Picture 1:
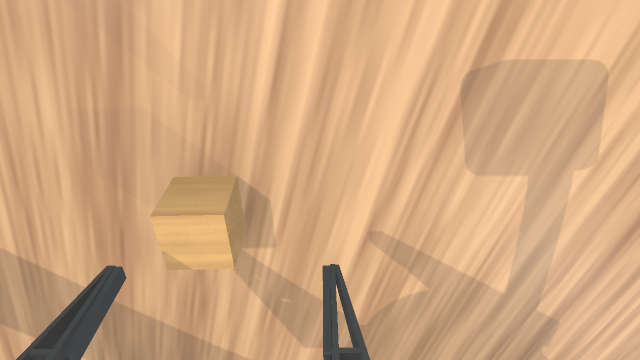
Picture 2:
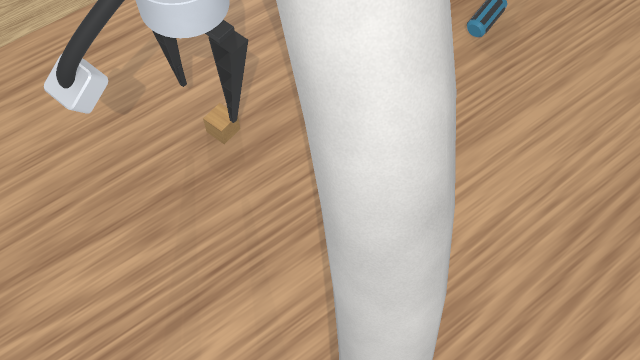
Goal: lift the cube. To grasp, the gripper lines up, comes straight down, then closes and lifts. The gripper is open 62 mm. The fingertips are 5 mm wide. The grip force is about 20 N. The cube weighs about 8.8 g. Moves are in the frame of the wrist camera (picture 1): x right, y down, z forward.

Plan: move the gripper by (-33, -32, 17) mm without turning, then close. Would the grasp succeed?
No

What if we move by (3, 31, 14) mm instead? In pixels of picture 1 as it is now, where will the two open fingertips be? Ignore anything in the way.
(154, 349) and (331, 348)
